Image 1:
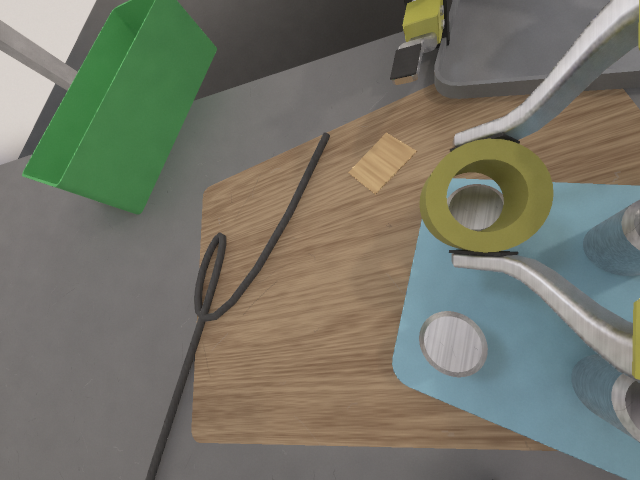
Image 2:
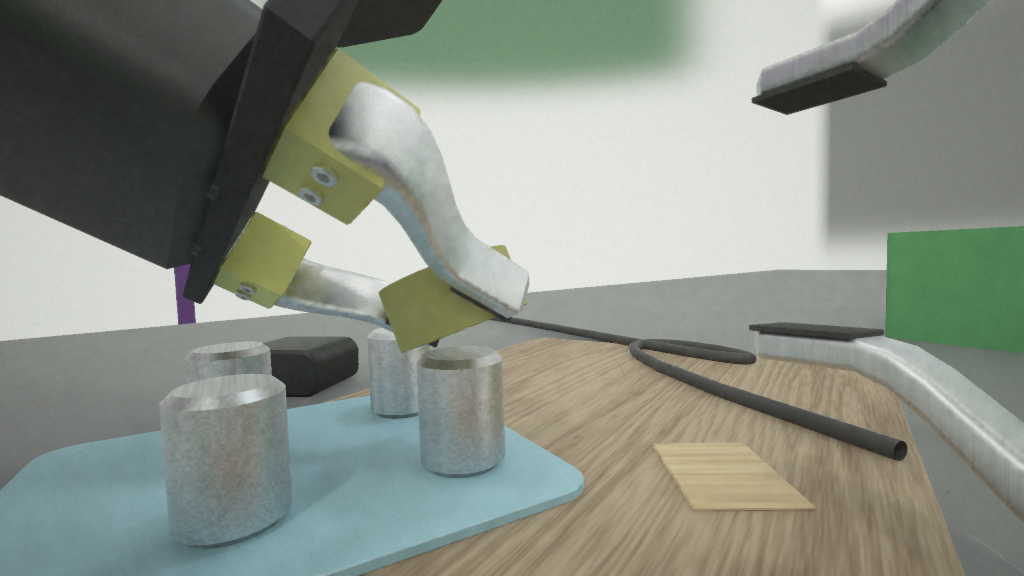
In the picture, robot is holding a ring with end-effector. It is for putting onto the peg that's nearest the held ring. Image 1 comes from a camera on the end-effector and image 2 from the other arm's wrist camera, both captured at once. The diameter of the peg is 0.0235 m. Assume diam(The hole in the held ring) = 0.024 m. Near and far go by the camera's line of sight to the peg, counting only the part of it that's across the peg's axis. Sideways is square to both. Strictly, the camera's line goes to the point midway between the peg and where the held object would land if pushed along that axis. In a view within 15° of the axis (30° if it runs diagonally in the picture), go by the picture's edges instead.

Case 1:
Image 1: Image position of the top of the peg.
x=475, y=207

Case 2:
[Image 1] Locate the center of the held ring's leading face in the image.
x=469, y=202

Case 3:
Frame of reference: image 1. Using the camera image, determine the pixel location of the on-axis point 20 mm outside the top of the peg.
x=481, y=185

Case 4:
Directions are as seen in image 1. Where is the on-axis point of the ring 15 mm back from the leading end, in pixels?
x=483, y=196

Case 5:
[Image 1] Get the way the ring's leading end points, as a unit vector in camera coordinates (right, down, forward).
[0.24, -0.01, 0.97]

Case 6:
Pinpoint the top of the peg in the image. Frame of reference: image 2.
x=459, y=352

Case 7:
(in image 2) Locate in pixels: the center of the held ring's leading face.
x=465, y=327

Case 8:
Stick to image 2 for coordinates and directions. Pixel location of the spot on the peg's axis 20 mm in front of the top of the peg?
x=456, y=280

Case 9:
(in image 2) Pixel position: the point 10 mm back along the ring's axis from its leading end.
x=452, y=294

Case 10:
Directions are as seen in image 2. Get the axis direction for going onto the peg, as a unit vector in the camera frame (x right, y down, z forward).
[0.03, 1.00, 0.07]

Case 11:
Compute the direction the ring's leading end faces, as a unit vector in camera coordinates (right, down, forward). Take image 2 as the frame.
[0.36, 0.93, -0.03]

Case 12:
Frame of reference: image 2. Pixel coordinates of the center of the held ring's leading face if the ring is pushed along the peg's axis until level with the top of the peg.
x=466, y=350

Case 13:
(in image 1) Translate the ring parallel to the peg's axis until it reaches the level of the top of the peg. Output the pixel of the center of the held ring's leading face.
x=467, y=208

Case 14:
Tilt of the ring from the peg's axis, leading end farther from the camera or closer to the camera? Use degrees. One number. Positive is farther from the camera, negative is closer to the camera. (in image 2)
-8

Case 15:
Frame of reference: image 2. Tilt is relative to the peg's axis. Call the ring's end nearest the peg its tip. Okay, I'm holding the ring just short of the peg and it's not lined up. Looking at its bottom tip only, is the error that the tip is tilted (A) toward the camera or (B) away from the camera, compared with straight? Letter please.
A

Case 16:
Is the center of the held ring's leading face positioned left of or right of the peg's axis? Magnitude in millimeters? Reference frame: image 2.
right, 2 mm

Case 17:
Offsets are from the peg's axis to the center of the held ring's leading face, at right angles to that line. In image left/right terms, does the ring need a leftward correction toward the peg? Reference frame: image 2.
Yes

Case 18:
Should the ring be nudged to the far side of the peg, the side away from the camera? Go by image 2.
No

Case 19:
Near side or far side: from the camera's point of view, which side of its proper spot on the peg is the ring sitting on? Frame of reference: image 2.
Far side

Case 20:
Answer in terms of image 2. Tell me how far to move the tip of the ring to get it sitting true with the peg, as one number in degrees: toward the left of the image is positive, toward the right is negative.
19°

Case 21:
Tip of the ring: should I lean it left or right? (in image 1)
Right.

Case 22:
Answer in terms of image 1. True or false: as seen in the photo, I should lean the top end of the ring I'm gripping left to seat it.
True
